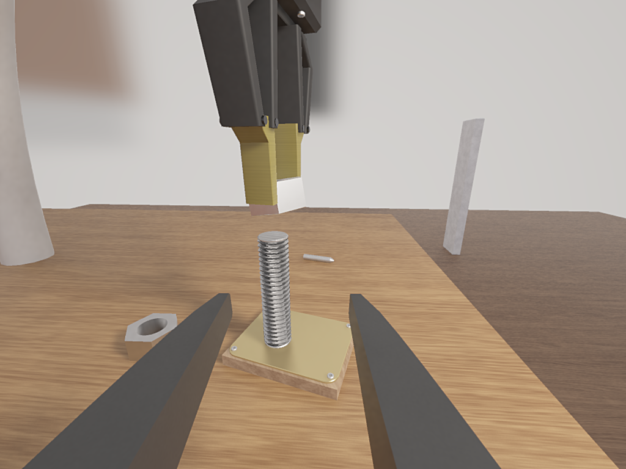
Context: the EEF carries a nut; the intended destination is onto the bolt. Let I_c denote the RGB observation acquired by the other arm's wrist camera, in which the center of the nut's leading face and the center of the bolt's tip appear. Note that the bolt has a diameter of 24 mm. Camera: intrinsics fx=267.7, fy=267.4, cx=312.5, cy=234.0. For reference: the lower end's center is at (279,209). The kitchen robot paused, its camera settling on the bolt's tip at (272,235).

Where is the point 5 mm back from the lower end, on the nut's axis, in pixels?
(277,202)

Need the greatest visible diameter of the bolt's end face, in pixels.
29 px

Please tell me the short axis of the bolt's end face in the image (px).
9 px

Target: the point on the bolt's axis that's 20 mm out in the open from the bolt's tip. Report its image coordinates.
(271,209)

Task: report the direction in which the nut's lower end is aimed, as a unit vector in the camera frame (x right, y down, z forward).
[0.15, 0.96, 0.25]

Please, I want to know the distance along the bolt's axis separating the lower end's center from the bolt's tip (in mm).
20.4 mm

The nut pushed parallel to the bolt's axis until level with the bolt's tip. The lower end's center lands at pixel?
(280,235)

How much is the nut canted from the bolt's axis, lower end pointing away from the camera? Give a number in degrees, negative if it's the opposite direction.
-4

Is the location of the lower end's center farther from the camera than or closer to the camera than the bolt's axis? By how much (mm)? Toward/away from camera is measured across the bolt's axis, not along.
Hard to tell from this view: somewhere between 9.0 mm closer and 2.0 mm farther. A closer look or another angle would help.

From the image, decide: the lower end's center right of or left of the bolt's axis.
right

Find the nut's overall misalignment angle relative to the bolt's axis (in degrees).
9 degrees
